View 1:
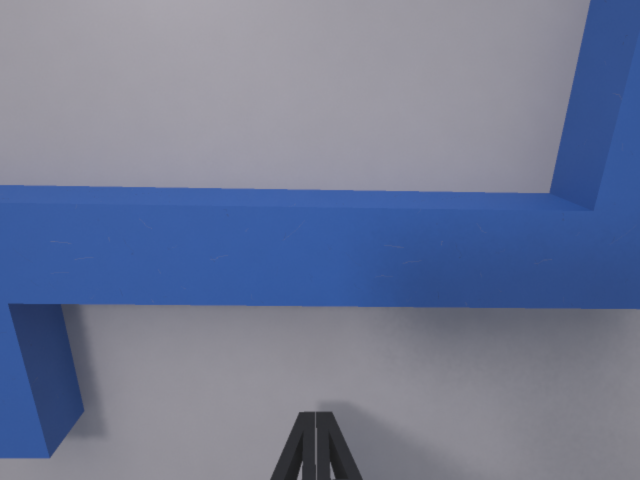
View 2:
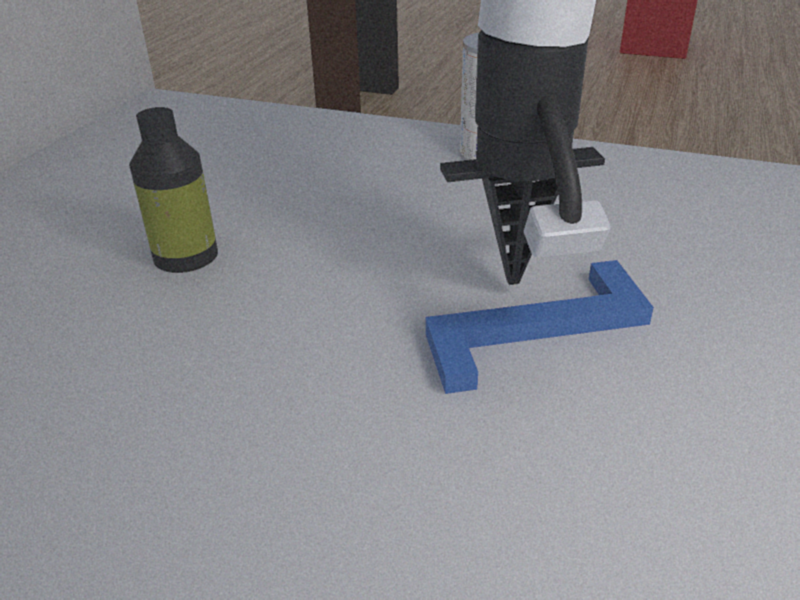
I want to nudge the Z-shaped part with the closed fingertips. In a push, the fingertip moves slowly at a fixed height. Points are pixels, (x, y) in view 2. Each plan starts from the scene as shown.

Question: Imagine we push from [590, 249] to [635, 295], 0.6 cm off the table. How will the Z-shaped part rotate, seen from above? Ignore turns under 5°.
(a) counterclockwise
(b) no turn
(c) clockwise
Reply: c

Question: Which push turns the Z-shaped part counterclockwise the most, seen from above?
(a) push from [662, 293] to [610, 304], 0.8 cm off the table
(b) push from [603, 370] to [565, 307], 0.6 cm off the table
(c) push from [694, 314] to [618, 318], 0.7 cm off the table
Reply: (b)

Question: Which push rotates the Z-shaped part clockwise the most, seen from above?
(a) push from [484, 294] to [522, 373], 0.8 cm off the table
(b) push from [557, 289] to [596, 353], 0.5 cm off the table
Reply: (b)

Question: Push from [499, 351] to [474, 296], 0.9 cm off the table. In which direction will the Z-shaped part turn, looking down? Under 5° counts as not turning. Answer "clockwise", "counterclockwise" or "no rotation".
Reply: clockwise

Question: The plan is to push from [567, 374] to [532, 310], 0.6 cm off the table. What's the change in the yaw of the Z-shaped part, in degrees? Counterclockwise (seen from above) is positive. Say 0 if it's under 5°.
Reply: 0

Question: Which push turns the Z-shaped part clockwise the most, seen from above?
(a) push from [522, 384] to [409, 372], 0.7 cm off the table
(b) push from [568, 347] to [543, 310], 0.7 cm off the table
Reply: (a)

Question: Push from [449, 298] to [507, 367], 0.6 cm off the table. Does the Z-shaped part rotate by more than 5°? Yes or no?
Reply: Yes

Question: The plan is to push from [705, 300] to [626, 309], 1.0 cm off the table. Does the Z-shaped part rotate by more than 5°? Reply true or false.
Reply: false

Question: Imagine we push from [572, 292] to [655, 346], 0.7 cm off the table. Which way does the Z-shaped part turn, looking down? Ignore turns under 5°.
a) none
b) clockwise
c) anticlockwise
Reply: b
